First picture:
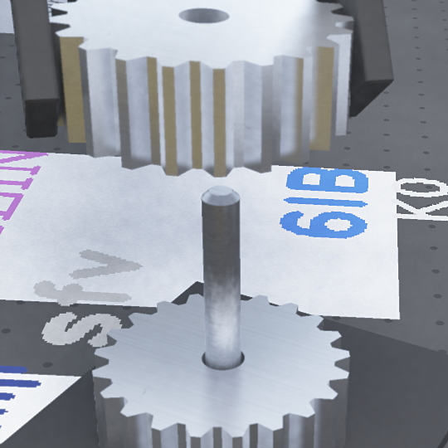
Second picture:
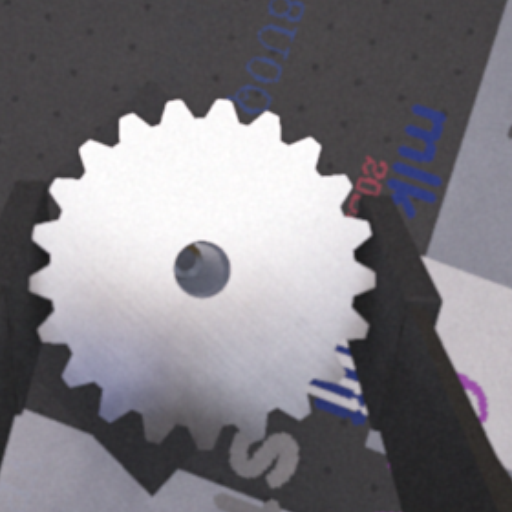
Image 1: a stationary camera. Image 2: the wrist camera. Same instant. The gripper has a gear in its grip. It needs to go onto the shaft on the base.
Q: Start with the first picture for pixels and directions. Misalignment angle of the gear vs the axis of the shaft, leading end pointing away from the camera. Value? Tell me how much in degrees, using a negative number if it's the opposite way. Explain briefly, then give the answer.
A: If it were straight, the gear would be seen about 67° from end-on
It's seen about 68° from end-on
Its rear end leans 68 - 67 = 1° further from the camera, so its leading end points nearer to the camera
So: -1
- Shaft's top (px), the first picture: [220, 190]
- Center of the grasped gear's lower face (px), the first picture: [205, 115]
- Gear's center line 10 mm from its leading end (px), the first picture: [204, 64]
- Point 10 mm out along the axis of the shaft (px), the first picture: [219, 142]
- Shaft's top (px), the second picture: [184, 259]
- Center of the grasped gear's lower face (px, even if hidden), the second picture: [198, 268]
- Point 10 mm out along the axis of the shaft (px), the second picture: [185, 259]
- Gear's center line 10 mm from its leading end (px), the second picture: [200, 268]
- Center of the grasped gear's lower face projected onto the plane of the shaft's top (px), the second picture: [195, 268]
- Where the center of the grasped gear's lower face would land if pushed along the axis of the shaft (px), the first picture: [207, 187]
